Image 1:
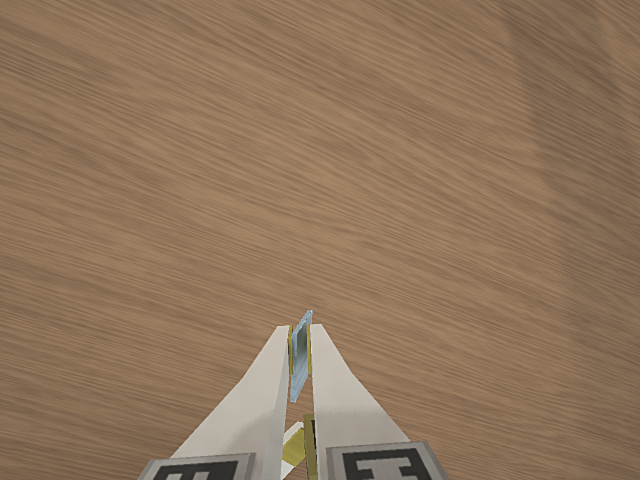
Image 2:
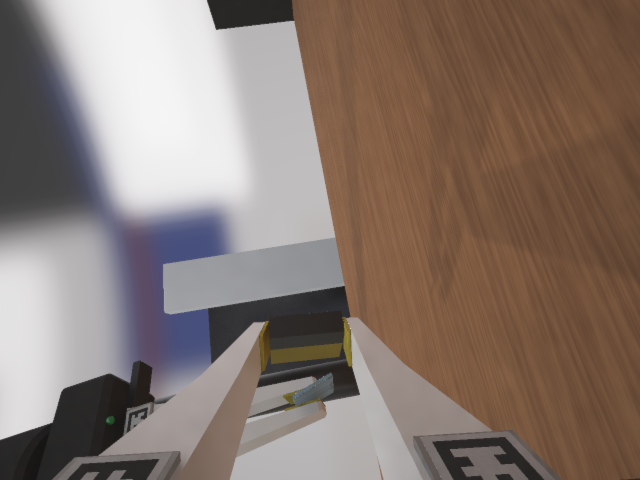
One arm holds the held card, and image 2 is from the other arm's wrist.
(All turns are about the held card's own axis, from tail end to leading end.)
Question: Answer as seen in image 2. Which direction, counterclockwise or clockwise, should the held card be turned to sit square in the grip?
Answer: clockwise

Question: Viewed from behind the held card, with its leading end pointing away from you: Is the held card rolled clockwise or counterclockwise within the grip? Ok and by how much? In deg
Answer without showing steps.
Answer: 17 deg clockwise

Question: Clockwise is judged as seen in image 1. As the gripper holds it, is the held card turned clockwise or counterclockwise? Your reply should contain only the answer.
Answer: clockwise

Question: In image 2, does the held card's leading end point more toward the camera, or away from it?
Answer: toward
